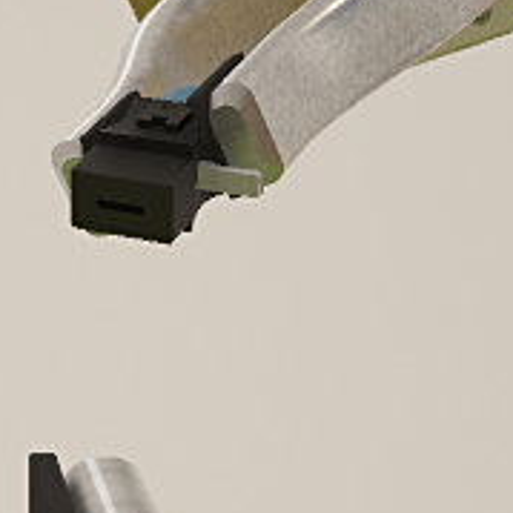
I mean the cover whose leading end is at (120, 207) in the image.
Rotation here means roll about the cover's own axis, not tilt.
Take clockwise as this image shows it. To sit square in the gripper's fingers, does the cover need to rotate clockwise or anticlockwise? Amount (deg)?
anticlockwise, 27°

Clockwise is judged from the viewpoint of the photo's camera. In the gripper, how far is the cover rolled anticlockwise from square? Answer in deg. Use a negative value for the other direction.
-27

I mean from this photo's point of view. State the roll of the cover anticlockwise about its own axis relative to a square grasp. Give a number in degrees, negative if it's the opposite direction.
-27
